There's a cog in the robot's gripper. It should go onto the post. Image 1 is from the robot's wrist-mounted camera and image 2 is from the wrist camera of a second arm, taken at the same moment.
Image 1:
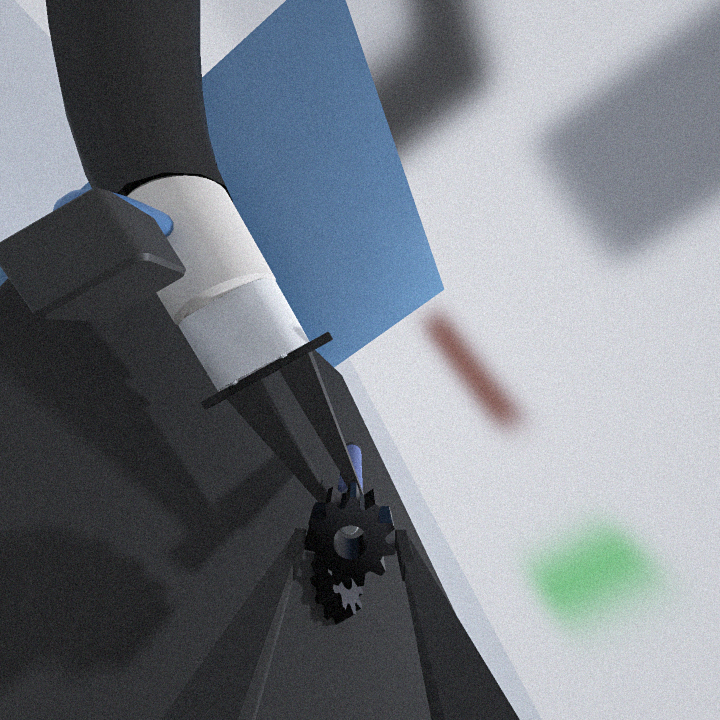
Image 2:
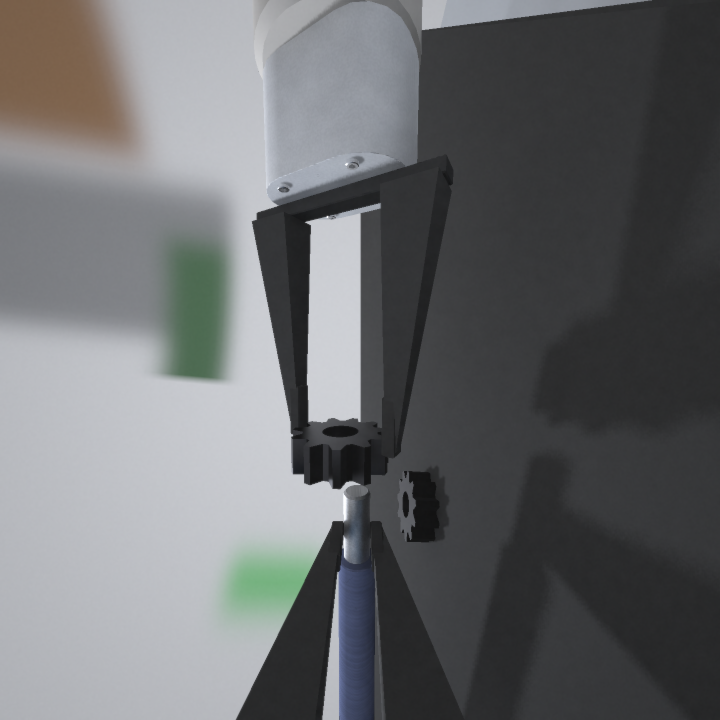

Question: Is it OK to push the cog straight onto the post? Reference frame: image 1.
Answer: Not yet. Shift the cog 1.6 mm left and 12.3 mm away from the camera. Then push it straight on.
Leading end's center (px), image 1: (351, 523)
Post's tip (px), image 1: (348, 525)
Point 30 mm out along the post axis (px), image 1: (346, 558)
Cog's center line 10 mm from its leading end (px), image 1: (350, 534)
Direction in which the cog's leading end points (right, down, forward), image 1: [-0.01, -0.03, 1.00]
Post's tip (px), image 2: (356, 490)
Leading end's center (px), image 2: (340, 464)
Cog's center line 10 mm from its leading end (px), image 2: (340, 444)
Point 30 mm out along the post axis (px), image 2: (357, 435)
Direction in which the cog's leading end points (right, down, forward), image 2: [0.00, 1.00, 0.08]
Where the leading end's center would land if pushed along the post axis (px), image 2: (340, 501)
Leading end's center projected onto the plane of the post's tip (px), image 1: (351, 505)
